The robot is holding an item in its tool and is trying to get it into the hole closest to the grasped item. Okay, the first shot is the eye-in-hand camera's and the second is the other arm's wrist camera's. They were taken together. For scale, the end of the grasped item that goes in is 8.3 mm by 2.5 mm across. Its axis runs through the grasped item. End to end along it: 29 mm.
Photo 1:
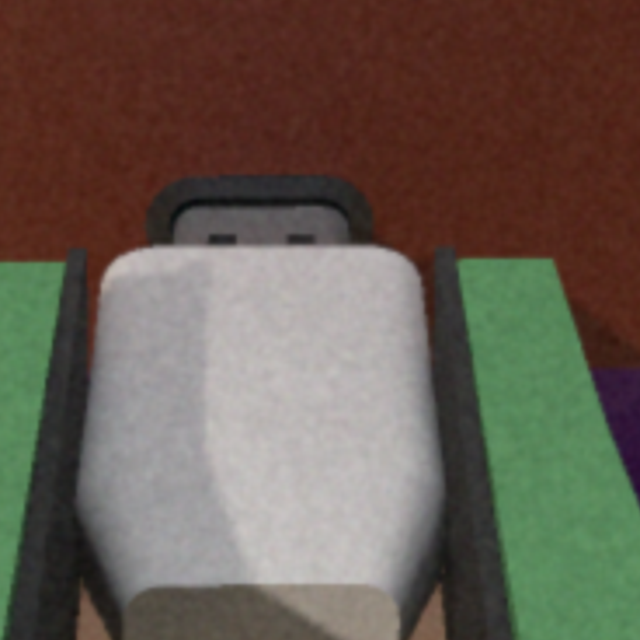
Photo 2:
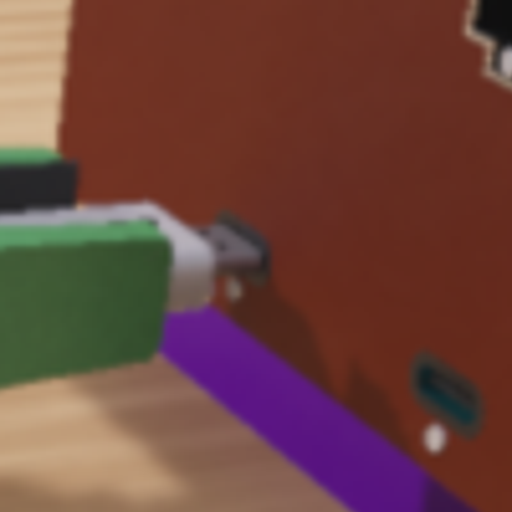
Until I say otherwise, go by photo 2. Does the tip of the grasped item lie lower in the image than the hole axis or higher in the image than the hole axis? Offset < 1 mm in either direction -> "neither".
neither
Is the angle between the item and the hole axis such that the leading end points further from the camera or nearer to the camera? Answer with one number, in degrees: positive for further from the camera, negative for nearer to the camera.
0
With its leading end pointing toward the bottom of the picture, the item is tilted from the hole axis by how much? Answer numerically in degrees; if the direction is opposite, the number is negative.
0
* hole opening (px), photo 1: [259, 225]
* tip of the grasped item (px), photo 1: [261, 228]
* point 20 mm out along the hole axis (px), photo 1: [259, 475]
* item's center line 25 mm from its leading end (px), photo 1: [261, 559]
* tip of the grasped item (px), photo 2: [240, 249]
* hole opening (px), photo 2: [241, 247]
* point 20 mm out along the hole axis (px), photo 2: [57, 265]
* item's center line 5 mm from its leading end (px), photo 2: [196, 253]
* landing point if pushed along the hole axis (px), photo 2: [242, 249]
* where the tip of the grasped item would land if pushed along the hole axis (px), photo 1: [261, 227]
